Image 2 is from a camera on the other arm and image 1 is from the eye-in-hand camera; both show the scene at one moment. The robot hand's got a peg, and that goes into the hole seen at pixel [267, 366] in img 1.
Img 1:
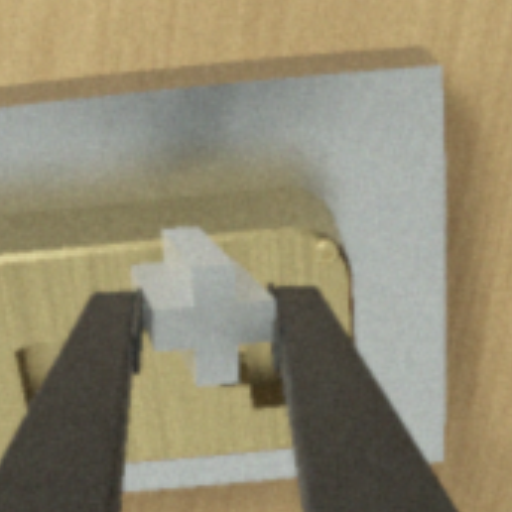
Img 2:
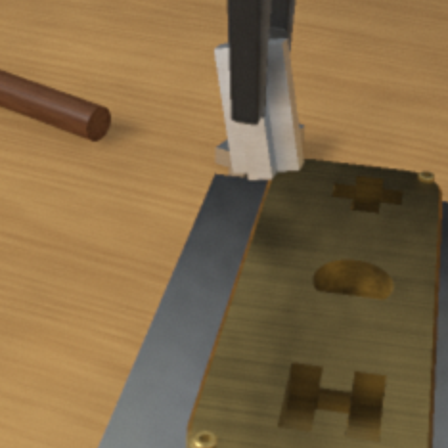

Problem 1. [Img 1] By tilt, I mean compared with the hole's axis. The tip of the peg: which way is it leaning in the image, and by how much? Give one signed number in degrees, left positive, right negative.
9°

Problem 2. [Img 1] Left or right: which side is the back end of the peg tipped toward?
Right

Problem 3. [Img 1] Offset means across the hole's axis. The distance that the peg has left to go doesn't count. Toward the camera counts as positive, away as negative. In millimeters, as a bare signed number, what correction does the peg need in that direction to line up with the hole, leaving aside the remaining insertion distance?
-28.7

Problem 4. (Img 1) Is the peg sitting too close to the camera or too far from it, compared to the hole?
Too close

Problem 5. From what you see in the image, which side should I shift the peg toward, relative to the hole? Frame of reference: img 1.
The right

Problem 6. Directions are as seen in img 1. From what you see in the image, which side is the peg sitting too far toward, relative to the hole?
The left

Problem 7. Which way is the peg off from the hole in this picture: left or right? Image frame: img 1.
left

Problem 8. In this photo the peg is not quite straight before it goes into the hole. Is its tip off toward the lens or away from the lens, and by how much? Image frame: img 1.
Away from the lens, 12°

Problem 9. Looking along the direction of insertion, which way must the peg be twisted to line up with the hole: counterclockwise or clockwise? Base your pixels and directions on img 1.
counterclockwise
